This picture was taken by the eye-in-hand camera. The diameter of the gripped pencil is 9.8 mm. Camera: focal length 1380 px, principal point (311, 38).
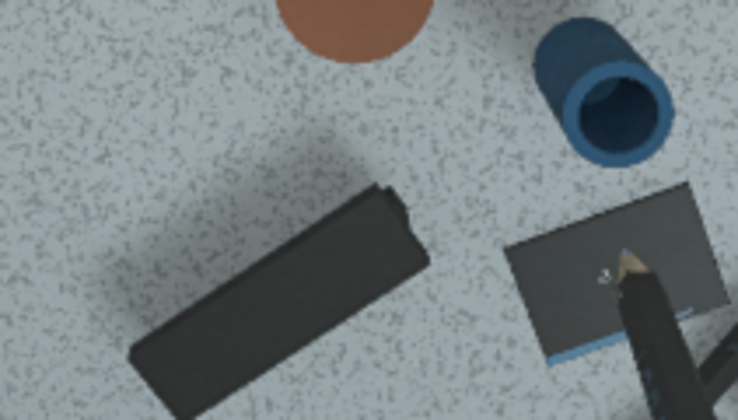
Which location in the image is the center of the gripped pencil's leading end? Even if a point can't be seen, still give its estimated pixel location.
(624, 250)

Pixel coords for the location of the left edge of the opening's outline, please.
(578, 115)

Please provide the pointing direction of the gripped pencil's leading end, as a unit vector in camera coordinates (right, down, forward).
[0.09, -0.21, 0.97]

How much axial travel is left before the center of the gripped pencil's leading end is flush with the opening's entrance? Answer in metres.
0.014 m

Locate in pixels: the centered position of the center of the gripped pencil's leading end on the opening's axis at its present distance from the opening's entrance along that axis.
(634, 137)

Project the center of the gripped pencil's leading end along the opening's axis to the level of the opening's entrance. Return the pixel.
(610, 223)

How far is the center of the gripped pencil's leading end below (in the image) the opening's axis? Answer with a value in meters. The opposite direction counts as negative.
0.024

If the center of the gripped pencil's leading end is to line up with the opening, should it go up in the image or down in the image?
Up

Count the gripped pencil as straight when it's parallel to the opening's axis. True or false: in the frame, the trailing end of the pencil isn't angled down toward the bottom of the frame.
True

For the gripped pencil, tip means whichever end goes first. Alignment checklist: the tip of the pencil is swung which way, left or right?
right

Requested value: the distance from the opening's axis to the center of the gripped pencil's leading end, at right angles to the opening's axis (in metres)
0.024 m
